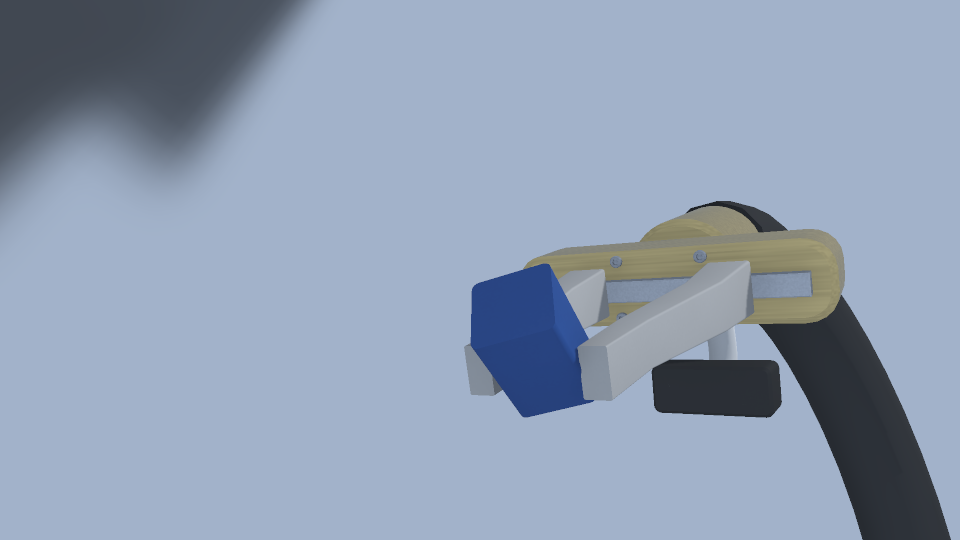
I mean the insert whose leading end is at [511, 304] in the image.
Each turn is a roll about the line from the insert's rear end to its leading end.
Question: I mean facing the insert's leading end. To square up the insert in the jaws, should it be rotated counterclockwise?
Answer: no

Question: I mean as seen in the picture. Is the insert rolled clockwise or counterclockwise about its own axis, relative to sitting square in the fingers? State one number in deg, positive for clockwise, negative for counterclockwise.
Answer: -18

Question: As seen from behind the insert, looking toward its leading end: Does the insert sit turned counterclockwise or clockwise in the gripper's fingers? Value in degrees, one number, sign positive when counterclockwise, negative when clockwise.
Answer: -18

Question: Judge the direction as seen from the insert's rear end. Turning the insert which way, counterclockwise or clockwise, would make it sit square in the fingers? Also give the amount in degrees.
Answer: counterclockwise, 18 deg
